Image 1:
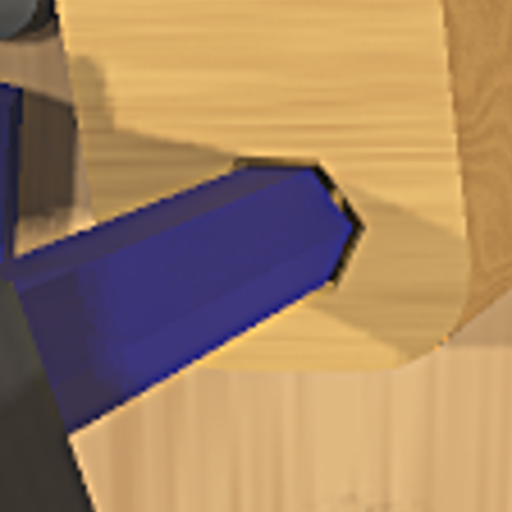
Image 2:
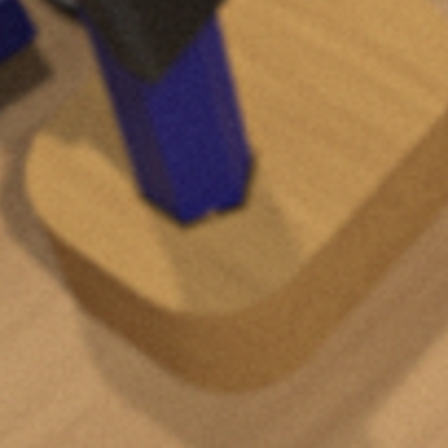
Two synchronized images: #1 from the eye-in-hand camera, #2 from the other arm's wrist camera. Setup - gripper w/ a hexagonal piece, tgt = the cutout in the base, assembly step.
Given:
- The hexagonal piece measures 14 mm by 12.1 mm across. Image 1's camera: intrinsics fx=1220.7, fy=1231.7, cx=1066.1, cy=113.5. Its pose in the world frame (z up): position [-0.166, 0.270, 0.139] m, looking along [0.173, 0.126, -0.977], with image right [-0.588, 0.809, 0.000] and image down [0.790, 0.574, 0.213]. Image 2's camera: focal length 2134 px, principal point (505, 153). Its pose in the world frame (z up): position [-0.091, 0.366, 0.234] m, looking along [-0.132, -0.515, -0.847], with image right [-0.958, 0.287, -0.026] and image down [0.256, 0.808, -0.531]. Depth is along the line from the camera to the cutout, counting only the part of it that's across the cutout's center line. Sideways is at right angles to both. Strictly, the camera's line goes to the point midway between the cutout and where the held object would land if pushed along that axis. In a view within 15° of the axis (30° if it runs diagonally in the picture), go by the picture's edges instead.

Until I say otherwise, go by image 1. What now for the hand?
It's lined up and straight, so push it straight in.
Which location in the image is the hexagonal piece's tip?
(285, 226)
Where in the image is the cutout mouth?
(286, 225)
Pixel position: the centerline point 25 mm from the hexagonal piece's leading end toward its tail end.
(93, 319)
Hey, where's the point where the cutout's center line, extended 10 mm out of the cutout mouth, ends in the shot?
(219, 258)
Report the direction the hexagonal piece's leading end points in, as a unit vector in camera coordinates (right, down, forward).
[0.00, -0.21, 0.98]
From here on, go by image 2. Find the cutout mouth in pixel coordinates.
(196, 173)
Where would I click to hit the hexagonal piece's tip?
(195, 172)
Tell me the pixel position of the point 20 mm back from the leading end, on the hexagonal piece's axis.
(168, 77)
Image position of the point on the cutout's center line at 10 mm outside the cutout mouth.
(183, 127)
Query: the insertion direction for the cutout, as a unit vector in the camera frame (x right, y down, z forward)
[0.03, 0.53, 0.85]
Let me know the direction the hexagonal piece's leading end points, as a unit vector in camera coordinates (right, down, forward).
[0.03, 0.53, 0.85]
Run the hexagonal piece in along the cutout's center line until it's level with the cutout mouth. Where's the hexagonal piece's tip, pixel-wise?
(196, 173)
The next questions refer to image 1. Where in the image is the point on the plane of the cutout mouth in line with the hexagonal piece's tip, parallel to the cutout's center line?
(286, 225)
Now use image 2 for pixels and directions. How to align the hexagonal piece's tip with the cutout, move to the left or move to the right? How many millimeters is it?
0 mm
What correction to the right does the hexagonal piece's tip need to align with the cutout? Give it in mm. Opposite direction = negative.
0
